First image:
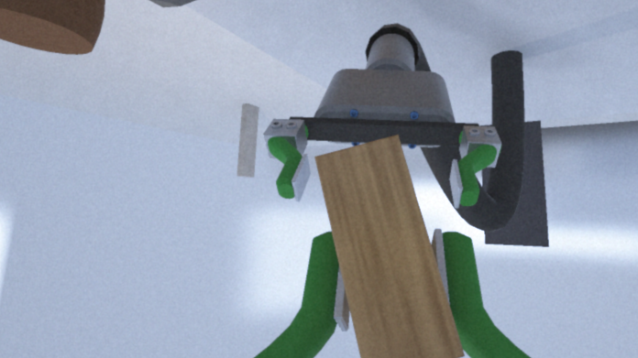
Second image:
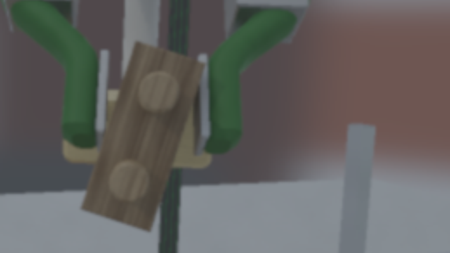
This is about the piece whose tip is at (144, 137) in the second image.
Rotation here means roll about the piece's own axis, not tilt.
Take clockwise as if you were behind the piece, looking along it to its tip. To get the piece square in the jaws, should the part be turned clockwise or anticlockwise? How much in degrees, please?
16° clockwise
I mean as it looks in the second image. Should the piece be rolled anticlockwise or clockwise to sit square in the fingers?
anticlockwise
